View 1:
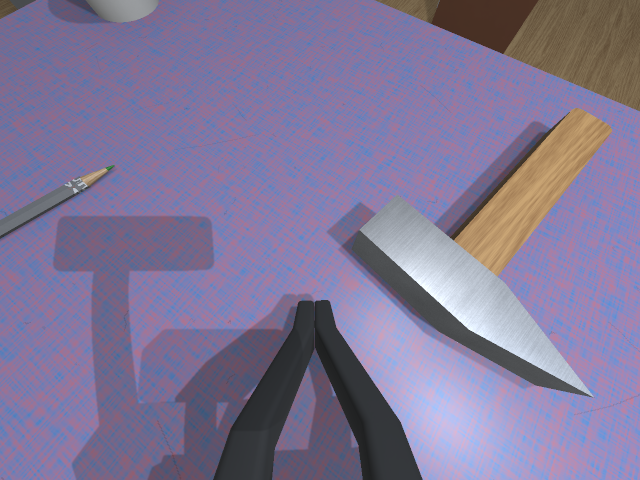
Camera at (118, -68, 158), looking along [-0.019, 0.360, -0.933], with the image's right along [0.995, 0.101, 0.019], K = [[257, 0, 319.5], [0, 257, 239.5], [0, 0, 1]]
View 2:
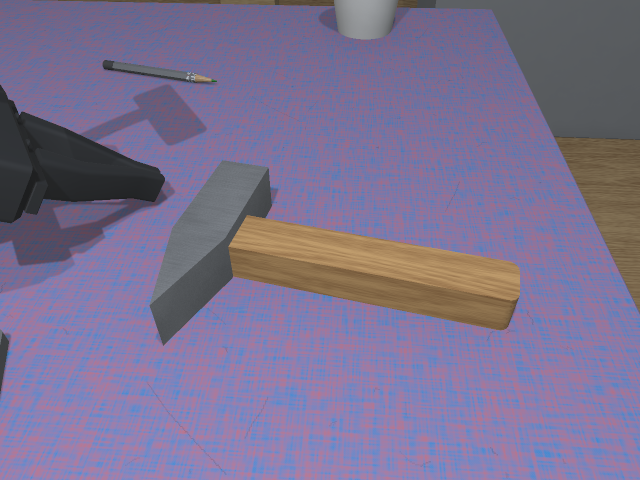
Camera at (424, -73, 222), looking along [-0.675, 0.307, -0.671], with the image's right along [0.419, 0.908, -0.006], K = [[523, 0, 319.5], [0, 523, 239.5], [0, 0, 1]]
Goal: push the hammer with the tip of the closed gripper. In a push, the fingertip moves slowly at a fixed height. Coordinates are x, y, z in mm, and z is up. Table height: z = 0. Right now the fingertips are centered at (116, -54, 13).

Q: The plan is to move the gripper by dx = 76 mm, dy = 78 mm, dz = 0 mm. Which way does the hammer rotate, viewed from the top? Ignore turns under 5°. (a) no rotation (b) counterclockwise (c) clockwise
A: c
